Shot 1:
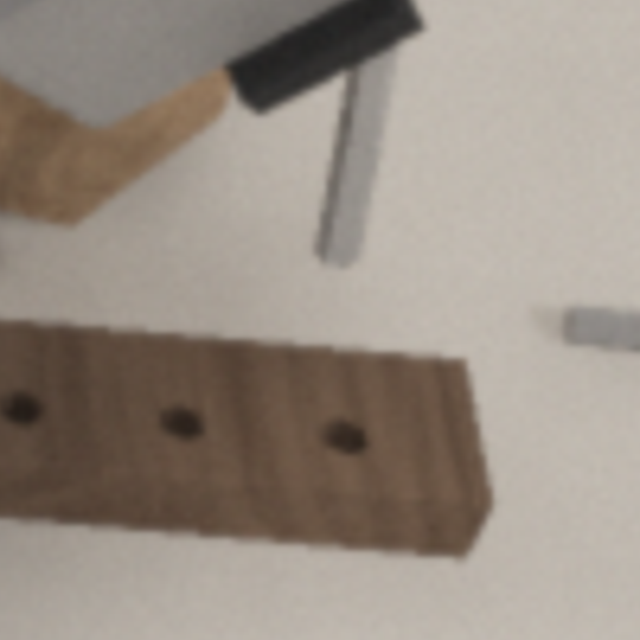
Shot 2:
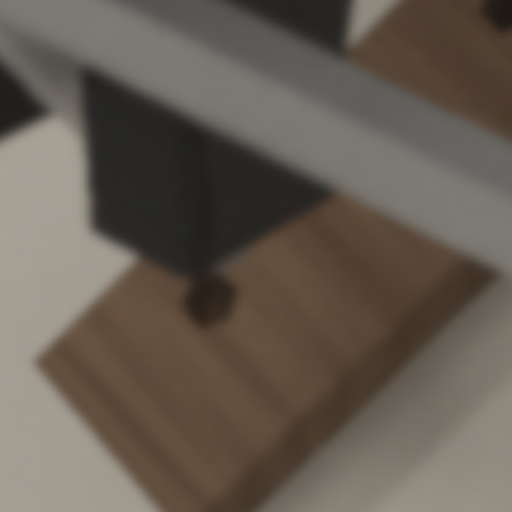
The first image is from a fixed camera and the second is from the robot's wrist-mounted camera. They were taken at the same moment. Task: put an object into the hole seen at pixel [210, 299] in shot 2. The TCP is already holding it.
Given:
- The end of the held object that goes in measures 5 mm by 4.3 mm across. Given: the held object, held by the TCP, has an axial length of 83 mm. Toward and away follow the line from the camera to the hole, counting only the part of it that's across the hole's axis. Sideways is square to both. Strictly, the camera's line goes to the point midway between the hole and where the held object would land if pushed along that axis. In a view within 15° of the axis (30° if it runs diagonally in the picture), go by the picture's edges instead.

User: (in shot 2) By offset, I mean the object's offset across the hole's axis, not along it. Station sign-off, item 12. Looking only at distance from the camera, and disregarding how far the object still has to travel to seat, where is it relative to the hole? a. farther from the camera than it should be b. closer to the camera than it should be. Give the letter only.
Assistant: b
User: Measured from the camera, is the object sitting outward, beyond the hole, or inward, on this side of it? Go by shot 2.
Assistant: Inward
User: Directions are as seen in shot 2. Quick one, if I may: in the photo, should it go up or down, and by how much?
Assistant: Down, 5 mm
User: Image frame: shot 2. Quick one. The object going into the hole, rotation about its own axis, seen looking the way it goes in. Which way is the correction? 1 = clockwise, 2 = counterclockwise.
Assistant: 1
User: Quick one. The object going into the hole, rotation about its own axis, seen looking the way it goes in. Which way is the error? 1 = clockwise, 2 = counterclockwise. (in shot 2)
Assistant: 2
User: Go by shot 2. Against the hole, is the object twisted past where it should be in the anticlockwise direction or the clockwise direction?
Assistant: anticlockwise
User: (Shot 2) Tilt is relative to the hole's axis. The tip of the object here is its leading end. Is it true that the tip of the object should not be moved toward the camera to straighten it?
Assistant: No
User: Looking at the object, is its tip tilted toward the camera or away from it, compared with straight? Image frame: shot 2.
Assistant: away
